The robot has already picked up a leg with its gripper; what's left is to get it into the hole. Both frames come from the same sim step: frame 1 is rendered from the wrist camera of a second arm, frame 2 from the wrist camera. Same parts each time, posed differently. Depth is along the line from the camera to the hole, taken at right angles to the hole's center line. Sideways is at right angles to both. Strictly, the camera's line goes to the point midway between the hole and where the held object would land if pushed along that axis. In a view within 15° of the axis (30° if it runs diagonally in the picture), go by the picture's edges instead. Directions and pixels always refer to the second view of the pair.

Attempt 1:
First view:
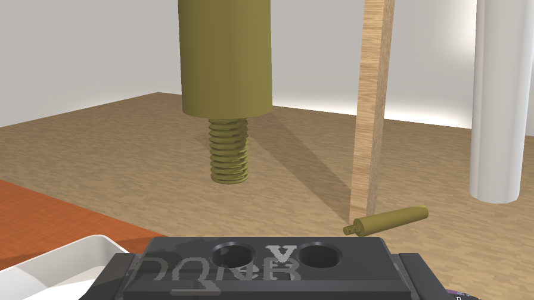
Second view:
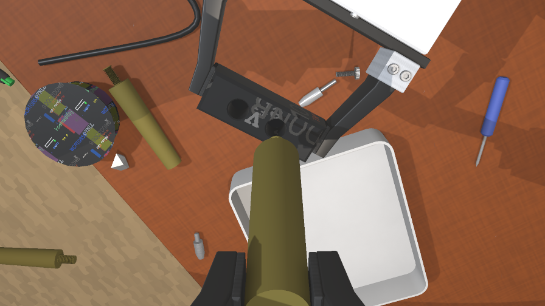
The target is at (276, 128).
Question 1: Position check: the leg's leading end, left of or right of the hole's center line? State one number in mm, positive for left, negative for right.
0.0
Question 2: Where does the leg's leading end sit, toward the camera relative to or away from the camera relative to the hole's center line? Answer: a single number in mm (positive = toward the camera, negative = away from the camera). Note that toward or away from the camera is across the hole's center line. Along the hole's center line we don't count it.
0.0
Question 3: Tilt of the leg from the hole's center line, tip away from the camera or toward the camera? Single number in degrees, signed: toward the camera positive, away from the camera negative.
0
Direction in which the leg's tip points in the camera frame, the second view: [0.01, -0.40, 0.91]

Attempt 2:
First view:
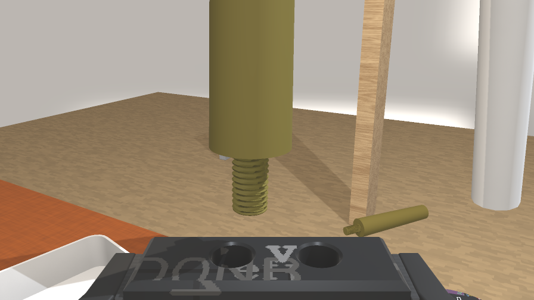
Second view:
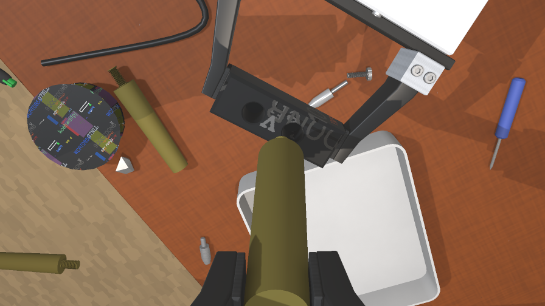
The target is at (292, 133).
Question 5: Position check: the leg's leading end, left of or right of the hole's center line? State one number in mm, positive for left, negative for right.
6.5
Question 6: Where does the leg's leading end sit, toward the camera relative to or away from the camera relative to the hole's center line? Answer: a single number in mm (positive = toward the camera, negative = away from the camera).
-1.1
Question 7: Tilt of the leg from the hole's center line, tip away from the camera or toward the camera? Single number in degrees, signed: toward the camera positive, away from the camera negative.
0
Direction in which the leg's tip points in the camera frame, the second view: [0.03, -0.40, 0.91]

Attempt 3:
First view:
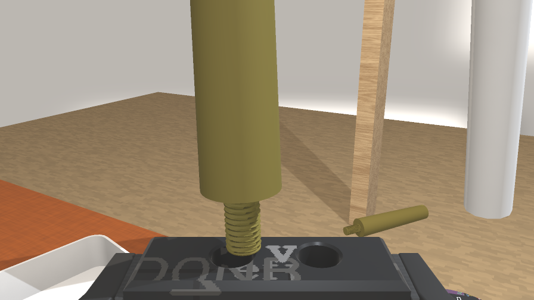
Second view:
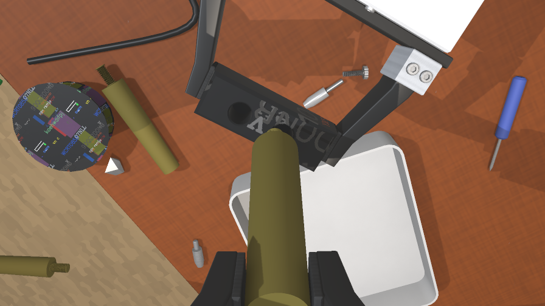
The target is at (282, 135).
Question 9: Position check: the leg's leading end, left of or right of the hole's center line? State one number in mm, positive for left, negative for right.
3.7
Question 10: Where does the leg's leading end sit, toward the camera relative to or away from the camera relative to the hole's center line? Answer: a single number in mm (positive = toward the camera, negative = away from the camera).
-0.3
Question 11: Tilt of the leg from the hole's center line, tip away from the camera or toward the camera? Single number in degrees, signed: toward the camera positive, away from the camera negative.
2
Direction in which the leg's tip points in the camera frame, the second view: [0.00, -0.44, 0.90]

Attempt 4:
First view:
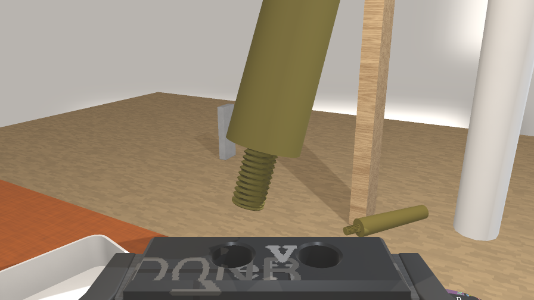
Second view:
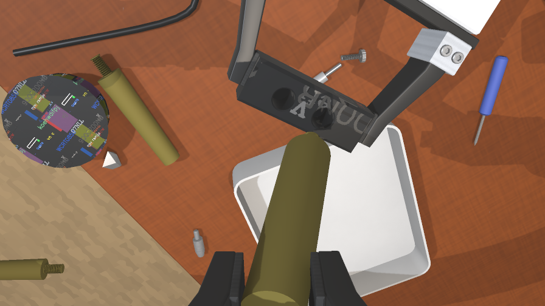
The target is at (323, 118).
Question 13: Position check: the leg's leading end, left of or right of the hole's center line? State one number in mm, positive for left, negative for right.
10.9
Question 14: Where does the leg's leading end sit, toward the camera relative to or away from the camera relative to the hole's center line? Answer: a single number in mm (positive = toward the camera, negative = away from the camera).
-2.3
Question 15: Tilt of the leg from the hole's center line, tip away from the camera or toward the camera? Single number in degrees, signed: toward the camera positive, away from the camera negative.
-9
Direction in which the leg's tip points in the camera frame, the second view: [0.17, -0.42, 0.89]

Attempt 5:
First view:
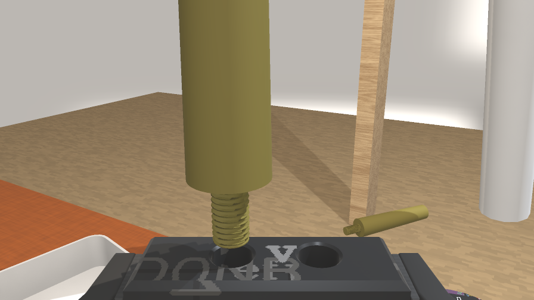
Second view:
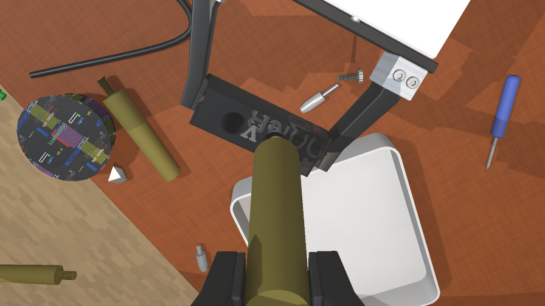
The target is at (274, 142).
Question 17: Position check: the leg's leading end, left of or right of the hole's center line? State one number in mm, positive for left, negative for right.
-0.7
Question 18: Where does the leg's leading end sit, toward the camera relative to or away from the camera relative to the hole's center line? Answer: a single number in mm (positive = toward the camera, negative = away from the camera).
1.4
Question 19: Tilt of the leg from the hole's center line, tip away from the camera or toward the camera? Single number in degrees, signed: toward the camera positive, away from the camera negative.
0
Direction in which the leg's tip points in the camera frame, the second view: [0.01, -0.40, 0.91]

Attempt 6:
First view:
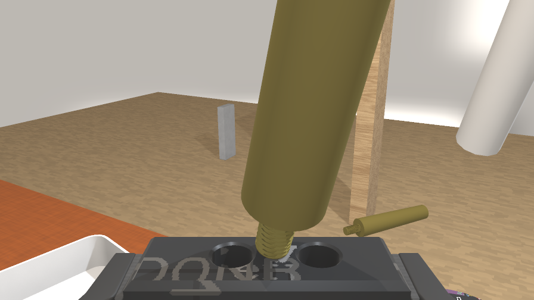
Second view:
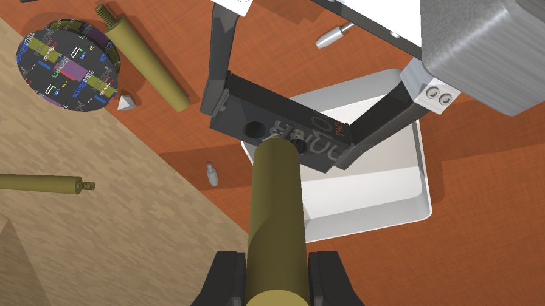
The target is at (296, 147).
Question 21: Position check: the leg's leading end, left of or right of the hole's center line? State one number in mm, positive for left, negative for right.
10.3
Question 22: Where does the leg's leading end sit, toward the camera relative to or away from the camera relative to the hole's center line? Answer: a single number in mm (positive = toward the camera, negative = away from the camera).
4.2
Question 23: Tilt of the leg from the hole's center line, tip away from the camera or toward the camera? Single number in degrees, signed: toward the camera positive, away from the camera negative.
-20
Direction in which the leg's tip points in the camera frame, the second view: [0.01, -0.40, 0.91]
